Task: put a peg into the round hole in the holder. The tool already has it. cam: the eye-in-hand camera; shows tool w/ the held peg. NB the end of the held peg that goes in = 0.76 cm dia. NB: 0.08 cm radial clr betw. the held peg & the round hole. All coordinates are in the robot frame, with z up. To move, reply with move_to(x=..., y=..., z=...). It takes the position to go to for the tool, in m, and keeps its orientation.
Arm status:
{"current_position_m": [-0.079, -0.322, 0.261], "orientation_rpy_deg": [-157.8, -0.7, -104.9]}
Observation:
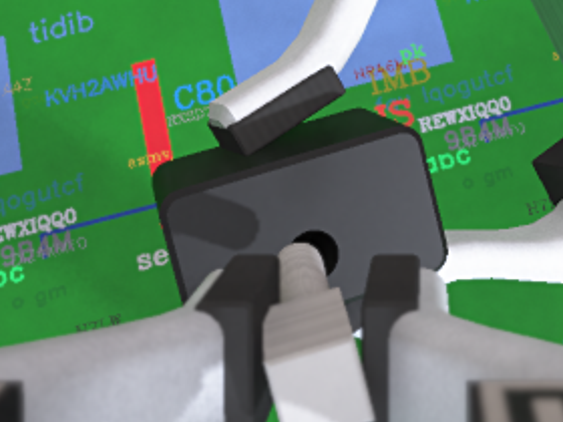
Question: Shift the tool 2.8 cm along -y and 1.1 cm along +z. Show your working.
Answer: Now at [-0.079, -0.322, 0.261]
Move by [0.000, -0.028, 0.011]
x: -0.079 + 0.000 = -0.079
y: -0.322 - 0.028 = -0.350
z: 0.261 + 0.011 = 0.272
Final answer: move_to(x=-0.079, y=-0.350, z=0.272)
